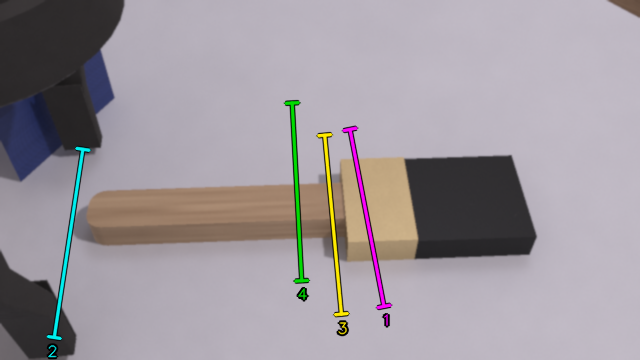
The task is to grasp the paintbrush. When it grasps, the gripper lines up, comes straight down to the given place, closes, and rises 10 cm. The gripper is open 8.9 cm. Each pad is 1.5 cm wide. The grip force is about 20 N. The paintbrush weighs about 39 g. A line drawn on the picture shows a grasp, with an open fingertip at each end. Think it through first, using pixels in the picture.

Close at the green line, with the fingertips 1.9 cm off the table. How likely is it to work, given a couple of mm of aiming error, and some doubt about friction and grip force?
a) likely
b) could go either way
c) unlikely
Open fingertips: (292, 102) and (301, 280)
Way in: clear.
Between the pads: nothing. They close 0.7 cm short of it.
Answer: c
